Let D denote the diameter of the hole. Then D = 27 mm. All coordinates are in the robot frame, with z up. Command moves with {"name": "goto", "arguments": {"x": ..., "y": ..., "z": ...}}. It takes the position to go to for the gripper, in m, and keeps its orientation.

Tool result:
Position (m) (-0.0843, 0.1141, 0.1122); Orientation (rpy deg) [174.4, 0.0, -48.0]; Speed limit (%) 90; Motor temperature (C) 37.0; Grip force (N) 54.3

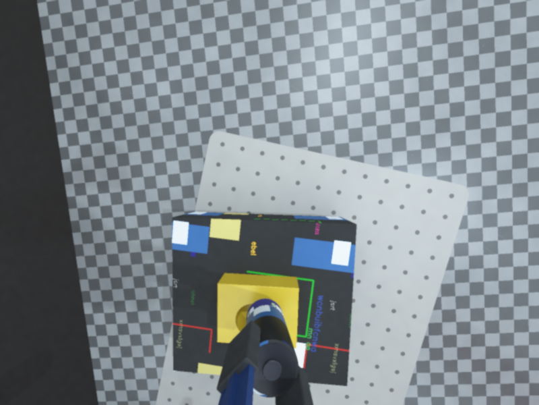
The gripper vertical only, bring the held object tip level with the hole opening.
{"name": "goto", "arguments": {"x": -0.0843, "y": 0.1141, "z": 0.1043}}
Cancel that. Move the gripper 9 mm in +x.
{"name": "goto", "arguments": {"x": -0.0753, "y": 0.1141, "z": 0.1122}}
